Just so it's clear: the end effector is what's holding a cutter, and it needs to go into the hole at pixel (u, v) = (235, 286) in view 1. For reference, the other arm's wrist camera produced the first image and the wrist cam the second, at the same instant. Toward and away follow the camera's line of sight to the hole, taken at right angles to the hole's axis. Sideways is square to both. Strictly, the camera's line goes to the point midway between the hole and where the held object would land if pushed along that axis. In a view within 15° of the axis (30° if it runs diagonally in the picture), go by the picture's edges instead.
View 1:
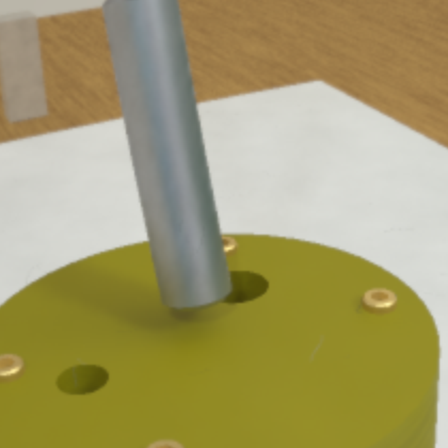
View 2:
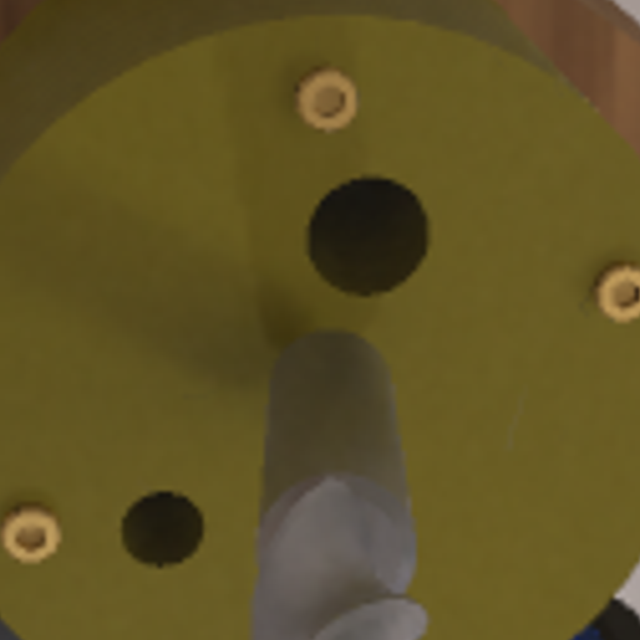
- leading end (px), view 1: (198, 301)
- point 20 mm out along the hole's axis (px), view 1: (228, 184)
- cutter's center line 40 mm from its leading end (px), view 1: (151, 63)
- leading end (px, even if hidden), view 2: (330, 386)
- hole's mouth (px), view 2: (368, 237)
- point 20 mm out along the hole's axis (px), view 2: (406, 313)
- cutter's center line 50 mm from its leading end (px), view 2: (336, 549)
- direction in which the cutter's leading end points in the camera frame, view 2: [-0.04, -0.25, 0.97]
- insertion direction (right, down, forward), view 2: [-0.18, -0.41, 0.89]
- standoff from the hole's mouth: 4.7 mm
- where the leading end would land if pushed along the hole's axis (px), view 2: (323, 367)
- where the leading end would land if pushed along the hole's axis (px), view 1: (200, 325)

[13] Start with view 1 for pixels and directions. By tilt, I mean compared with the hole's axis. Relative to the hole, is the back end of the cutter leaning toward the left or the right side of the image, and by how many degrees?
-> Toward the left side, 6 degrees

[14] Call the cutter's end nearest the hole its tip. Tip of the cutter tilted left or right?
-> Right

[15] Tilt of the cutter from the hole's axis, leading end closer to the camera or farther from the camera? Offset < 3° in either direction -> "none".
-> closer

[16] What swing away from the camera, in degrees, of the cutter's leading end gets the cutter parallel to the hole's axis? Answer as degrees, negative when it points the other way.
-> 11

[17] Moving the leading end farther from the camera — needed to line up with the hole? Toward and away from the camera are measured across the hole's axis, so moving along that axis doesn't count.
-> yes

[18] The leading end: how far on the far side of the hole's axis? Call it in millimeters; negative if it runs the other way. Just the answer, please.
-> -12.4

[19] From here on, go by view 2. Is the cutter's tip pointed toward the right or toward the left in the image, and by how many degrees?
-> Toward the right, 4°

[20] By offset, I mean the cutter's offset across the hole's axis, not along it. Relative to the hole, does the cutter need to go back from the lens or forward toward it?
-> Forward toward the lens, 10.7 mm.

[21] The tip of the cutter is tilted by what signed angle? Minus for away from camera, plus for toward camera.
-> -12°
